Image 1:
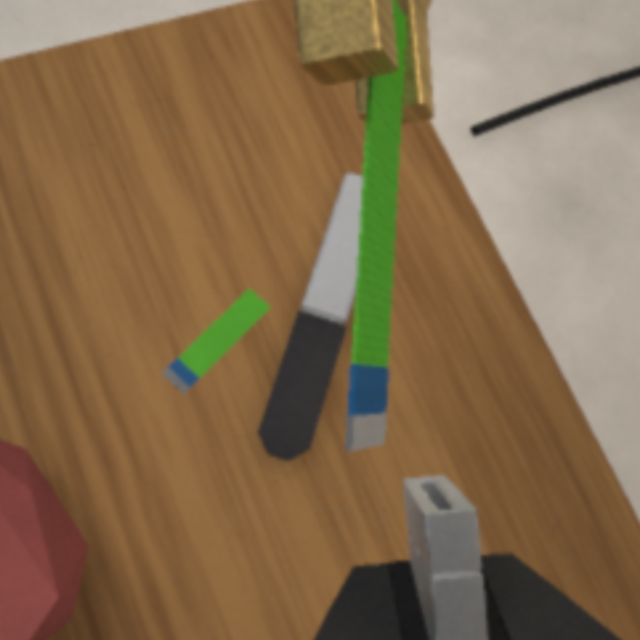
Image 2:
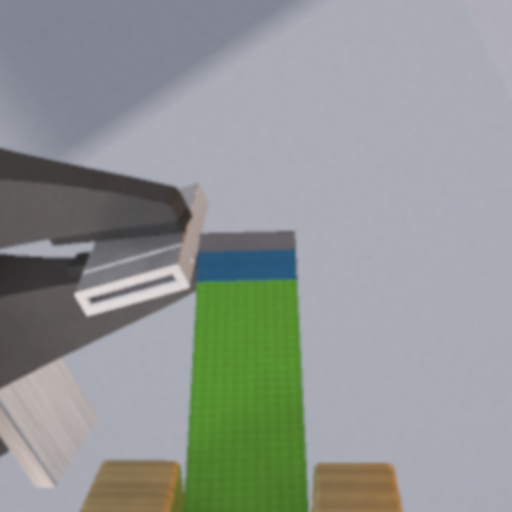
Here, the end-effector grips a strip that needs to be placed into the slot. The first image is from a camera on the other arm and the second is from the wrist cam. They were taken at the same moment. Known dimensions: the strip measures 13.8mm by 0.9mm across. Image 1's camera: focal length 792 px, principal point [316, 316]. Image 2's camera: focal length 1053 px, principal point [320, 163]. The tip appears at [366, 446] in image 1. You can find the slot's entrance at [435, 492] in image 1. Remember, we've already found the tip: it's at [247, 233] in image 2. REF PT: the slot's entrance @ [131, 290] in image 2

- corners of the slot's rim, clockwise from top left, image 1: [419, 480], [432, 479], [455, 508], [440, 509]
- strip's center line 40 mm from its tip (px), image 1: [384, 129]
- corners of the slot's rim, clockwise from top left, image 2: [87, 298], [172, 275], [176, 281], [91, 305]
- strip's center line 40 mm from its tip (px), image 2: [246, 465]
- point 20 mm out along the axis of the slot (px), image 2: [103, 380]
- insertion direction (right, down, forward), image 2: [0.04, -0.51, 0.86]
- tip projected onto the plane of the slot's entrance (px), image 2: [248, 226]
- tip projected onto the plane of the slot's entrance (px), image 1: [367, 462]
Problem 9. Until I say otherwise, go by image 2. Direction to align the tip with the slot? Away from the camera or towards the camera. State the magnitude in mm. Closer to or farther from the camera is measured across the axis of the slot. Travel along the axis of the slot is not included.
away, 16.6 mm
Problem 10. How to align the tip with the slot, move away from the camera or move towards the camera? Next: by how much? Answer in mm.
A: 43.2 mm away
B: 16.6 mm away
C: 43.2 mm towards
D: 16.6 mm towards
B
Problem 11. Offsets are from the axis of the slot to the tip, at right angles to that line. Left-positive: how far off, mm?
-14.6 mm
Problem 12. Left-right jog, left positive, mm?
14.6 mm
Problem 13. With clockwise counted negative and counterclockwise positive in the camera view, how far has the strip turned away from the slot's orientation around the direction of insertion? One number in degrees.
-20.6°
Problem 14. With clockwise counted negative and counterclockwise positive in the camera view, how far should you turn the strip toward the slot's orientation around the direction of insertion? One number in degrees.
+20.6°
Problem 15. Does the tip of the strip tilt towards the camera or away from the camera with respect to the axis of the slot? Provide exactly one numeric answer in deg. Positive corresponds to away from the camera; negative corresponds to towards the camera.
-5.6
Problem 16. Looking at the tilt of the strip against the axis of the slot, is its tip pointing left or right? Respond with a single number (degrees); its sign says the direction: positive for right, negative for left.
-6.7
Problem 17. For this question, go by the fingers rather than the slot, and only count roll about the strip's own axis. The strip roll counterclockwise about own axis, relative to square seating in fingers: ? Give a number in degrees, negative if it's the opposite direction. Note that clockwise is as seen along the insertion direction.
-2.1
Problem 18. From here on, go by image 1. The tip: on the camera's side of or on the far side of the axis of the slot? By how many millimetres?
far side, 21.0 mm
